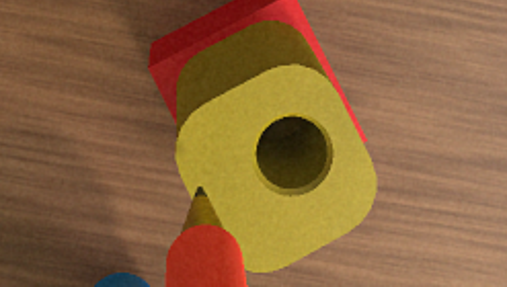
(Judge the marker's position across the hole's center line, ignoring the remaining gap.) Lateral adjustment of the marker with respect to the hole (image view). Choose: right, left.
Right
